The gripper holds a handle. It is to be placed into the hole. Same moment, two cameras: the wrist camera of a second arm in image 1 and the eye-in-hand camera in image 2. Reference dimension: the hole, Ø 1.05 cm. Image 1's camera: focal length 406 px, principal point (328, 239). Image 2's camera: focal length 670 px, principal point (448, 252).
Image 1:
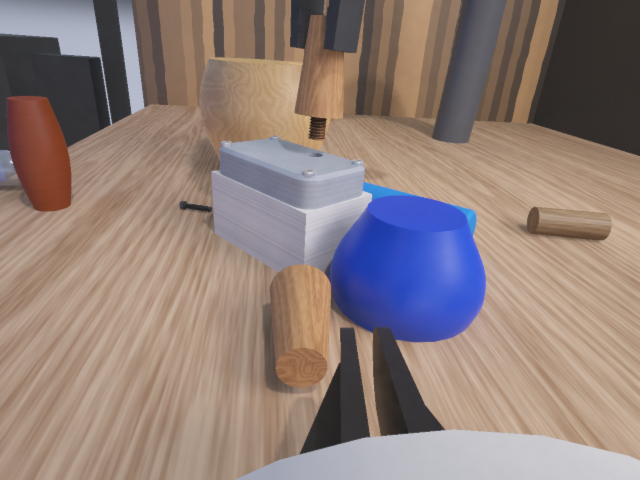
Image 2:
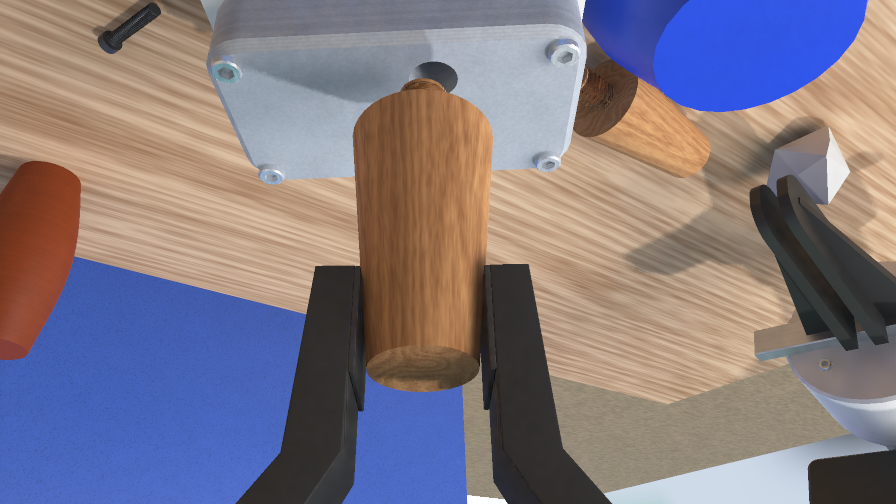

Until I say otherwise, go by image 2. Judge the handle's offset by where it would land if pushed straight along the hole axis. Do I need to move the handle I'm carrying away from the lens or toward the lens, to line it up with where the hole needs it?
I need to move it away from the lens.
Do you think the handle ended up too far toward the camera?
Yes
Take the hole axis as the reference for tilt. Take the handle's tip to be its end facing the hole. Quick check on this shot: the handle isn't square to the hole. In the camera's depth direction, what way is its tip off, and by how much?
Away from the camera, 3°
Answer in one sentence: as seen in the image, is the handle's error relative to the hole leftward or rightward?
Its error is leftward.
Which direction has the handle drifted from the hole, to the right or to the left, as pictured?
It has drifted to the left.
